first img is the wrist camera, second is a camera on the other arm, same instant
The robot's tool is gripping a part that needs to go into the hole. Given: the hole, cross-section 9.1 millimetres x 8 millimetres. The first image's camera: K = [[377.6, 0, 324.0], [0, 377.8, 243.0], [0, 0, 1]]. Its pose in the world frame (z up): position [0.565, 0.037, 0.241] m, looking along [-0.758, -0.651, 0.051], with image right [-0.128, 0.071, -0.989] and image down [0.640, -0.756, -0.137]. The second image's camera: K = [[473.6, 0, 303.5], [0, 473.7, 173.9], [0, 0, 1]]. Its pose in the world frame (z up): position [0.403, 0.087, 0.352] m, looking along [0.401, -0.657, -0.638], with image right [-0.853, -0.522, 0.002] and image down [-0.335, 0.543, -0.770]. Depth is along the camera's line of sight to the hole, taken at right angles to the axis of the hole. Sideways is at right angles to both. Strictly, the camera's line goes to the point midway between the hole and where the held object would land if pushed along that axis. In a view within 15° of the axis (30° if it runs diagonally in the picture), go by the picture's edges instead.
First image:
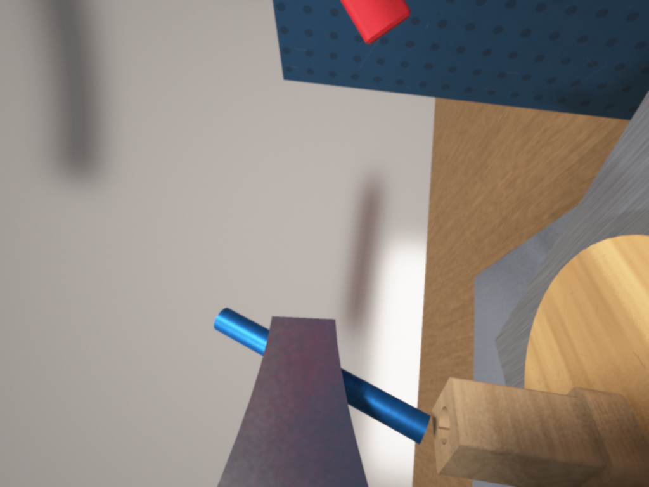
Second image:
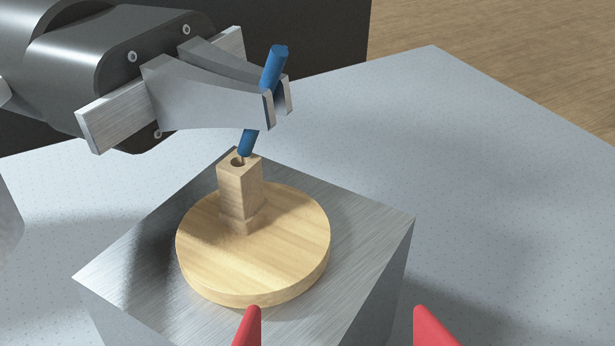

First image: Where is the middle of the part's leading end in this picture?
(424, 429)
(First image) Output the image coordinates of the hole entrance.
(444, 425)
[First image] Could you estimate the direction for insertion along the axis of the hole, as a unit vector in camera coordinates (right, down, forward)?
[0.99, 0.14, -0.05]
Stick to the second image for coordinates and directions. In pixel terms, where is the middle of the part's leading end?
(244, 151)
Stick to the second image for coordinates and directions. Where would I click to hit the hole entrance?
(238, 161)
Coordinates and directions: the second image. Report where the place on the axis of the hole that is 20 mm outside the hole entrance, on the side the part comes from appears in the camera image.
(234, 126)
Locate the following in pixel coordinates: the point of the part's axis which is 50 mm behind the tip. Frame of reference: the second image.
(271, 73)
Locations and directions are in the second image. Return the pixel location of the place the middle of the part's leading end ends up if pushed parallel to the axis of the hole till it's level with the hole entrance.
(244, 157)
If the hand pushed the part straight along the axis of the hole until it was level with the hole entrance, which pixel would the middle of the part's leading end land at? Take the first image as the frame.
(438, 432)
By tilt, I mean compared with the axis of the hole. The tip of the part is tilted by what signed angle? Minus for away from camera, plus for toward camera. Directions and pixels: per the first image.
+10°
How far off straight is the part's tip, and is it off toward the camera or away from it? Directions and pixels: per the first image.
10°, toward the camera
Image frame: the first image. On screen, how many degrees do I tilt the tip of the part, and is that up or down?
19°, up
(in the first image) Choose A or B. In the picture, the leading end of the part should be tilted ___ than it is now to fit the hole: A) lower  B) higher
B
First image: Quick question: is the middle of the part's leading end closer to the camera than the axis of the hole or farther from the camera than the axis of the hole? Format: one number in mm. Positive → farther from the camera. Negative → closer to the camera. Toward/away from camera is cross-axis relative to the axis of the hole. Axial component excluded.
4.1
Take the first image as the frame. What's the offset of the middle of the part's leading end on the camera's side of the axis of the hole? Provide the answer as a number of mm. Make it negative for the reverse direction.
-4.1
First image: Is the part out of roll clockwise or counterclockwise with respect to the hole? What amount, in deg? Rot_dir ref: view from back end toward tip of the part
0°
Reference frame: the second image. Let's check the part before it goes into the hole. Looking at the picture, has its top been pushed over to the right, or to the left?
Right
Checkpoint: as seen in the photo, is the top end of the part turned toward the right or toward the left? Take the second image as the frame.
right
